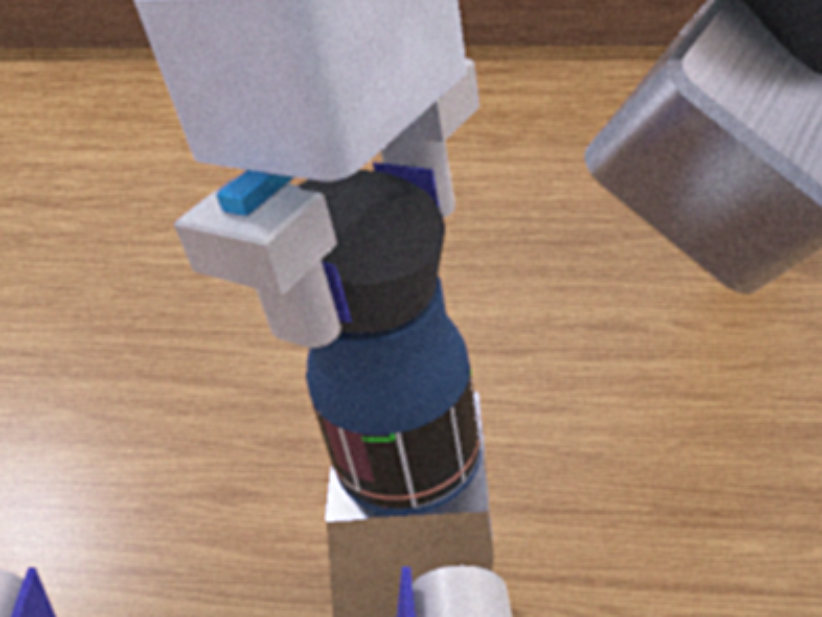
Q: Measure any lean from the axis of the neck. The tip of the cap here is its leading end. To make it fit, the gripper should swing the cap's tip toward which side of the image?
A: Right
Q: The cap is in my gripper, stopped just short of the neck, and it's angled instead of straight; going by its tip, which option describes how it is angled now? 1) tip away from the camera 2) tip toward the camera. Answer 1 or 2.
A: 1
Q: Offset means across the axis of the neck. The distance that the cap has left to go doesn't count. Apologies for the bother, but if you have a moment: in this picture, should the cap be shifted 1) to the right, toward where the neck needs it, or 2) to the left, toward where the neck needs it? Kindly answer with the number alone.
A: 1
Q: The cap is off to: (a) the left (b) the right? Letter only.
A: a
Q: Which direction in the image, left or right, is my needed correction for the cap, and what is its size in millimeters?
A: Right, 2.8 mm
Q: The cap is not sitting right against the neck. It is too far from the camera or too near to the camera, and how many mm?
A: Too near to the camera, by 1.8 mm.
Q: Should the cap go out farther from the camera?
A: Yes
